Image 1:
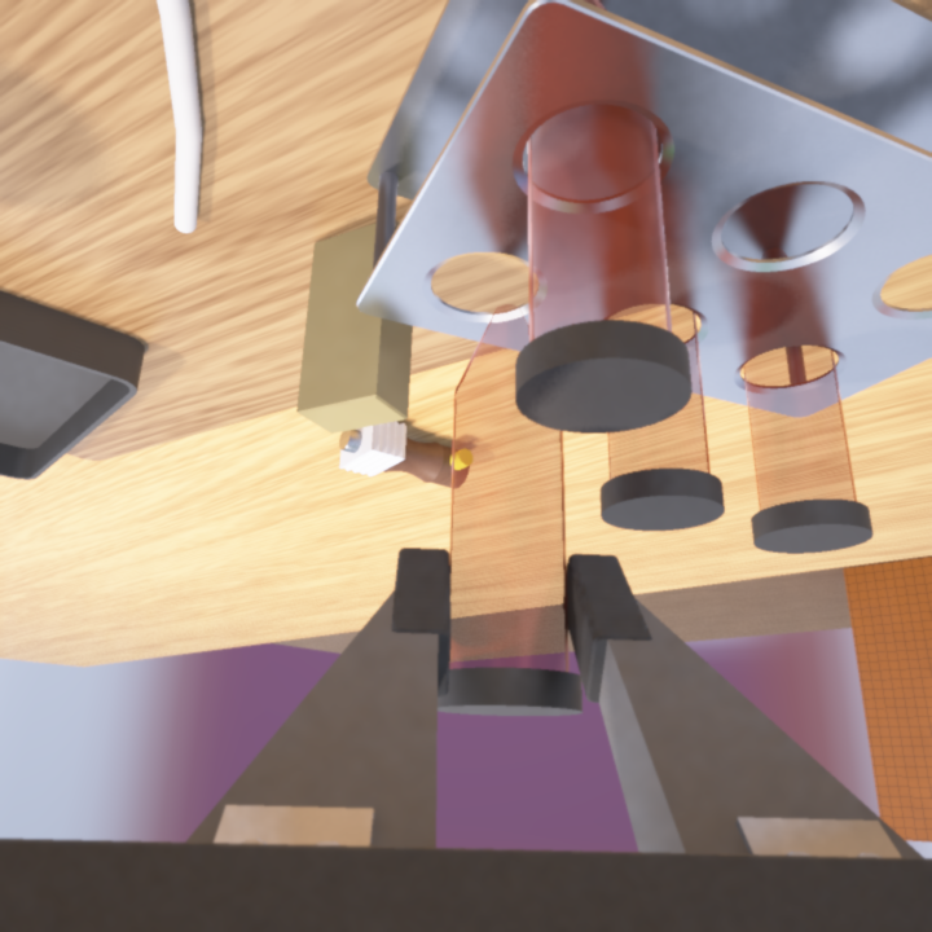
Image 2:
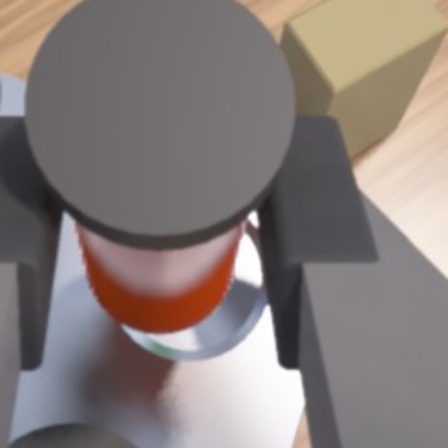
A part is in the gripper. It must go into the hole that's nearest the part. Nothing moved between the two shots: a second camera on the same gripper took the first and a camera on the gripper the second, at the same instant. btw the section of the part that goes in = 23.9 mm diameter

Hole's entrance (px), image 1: (484, 289)
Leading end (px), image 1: (508, 311)
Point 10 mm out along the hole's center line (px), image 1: (484, 326)
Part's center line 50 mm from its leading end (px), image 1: (507, 519)
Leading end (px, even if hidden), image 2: (159, 284)
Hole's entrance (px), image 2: (189, 272)
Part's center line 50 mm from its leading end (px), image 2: (159, 201)
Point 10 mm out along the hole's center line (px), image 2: (190, 259)
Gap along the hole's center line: 7.9 mm
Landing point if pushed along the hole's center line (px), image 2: (159, 294)
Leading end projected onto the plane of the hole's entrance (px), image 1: (508, 282)
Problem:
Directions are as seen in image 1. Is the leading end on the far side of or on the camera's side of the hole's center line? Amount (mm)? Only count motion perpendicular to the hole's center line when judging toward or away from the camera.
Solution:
Camera's side, 3.3 mm
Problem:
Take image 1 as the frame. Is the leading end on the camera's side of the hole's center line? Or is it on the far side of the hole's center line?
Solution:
Camera's side
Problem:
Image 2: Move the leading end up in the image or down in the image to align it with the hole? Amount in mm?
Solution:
Up, 3.8 mm
